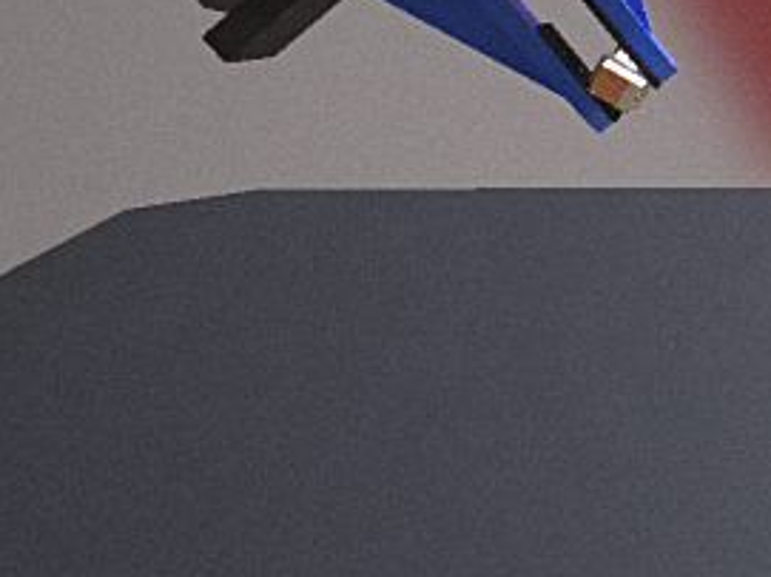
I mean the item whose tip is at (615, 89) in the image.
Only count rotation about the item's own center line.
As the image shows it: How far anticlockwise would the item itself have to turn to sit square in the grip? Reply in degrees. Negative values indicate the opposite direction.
-20.2

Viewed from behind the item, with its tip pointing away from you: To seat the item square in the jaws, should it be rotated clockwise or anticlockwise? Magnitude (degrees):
20.2° anticlockwise

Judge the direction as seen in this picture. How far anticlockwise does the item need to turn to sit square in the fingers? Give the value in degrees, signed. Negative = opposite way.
-20.2

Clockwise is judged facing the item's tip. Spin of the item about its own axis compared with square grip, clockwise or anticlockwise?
anticlockwise
